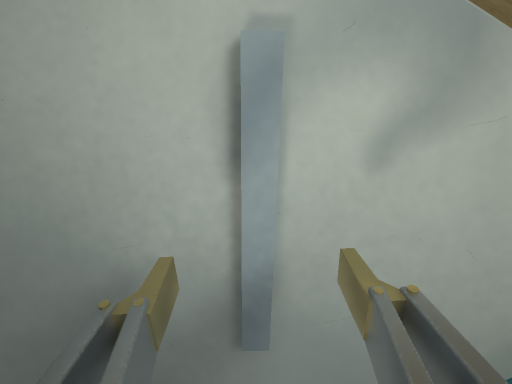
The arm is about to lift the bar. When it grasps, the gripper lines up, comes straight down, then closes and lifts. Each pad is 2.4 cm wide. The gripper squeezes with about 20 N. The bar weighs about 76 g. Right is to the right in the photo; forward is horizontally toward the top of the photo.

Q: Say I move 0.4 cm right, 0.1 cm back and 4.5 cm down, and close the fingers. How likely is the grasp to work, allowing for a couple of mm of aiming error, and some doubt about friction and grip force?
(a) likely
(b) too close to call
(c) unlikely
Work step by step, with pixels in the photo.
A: Open fingertips: (197, 234) and (326, 228)
Their height above the table: 1.8 cm
Way in: clear.
Between the pads: nothing. They close 0.5 cm short of it.
Answer: c
